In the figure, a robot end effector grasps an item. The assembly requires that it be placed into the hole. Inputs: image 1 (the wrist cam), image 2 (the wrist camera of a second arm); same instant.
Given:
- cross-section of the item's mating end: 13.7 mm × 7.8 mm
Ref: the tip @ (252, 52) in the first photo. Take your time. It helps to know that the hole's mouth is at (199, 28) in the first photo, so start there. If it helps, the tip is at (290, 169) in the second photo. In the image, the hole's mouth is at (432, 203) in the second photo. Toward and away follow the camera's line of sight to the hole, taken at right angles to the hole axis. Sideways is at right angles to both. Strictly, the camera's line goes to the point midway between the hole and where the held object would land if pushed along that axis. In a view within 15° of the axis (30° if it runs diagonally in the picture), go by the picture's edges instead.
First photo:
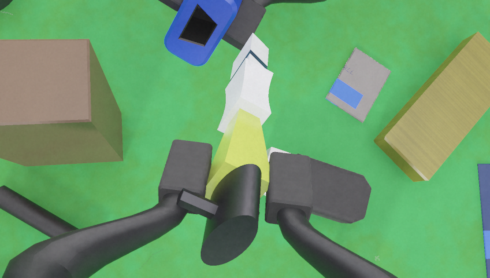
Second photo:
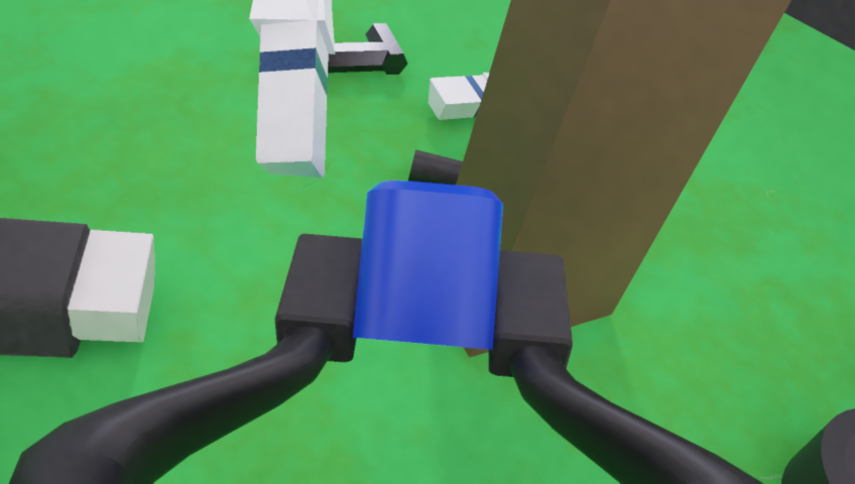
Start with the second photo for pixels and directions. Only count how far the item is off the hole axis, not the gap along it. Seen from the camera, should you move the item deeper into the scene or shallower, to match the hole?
Deeper

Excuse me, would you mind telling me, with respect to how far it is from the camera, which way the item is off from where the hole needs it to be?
Too near the camera
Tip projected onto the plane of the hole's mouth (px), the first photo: (253, 49)
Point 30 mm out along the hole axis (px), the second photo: (449, 5)

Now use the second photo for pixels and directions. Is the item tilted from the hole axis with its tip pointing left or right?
Right

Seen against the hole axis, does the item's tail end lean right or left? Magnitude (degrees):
Left, 4°

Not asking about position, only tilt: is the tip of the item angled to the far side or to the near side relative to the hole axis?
Far side

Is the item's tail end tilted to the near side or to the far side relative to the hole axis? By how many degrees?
Near side, 2°
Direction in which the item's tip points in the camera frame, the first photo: [0.08, -0.63, 0.77]
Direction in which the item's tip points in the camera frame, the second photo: [-0.02, 1.00, -0.09]
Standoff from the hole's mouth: 2.3 mm
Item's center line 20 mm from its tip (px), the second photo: (295, 29)
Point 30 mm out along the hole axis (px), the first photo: (176, 72)
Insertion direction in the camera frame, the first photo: [0.15, -0.63, 0.76]
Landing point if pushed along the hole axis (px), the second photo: (288, 185)
